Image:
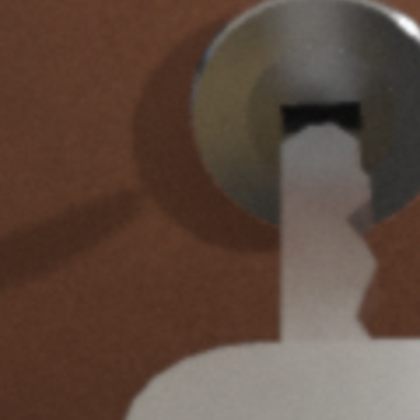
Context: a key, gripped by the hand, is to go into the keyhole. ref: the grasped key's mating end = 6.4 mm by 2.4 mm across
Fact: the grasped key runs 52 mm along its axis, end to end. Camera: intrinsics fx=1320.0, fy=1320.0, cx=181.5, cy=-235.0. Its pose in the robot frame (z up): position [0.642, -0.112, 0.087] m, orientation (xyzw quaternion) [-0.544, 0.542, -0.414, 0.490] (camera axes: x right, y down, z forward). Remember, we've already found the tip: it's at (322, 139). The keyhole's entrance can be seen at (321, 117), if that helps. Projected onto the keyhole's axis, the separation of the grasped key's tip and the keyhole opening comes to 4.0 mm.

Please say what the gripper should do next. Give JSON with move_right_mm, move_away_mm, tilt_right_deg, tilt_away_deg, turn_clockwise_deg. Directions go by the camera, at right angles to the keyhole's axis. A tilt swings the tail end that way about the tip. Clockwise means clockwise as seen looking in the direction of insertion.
{"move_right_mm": 0.0, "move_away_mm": 0.1, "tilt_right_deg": 0, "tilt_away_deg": 0, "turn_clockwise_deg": 0}

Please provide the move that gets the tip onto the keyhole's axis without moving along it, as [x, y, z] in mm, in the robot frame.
[0.0, 0.0, -0.1]

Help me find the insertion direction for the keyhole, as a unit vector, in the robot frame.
[1.00, 0.00, 0.00]

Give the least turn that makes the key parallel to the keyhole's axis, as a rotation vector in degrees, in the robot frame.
[0, 0, 0]
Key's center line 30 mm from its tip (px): (338, 379)
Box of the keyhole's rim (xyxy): [280, 101, 362, 134]
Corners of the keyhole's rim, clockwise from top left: (280, 104), (360, 101), (362, 130), (282, 134)
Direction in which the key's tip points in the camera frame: [0.07, -0.18, 0.98]
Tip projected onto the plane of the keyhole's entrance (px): (321, 116)
